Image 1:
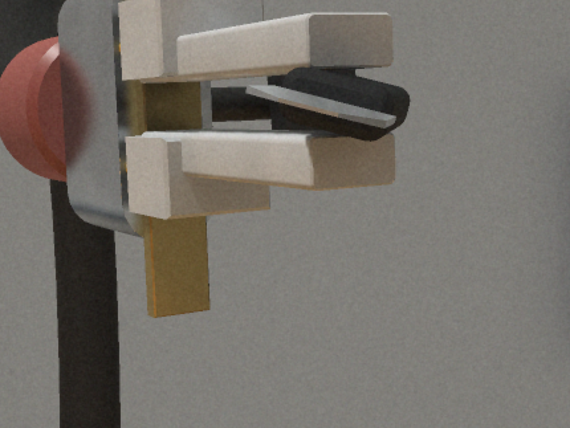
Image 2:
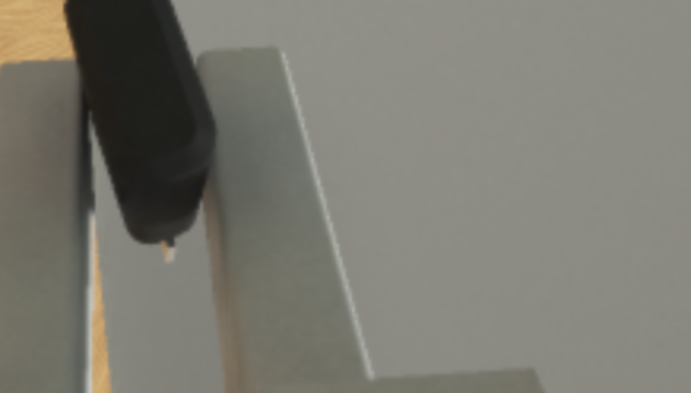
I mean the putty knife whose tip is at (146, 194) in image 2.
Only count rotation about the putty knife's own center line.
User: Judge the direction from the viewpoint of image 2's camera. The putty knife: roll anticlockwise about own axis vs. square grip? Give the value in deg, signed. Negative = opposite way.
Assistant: 16
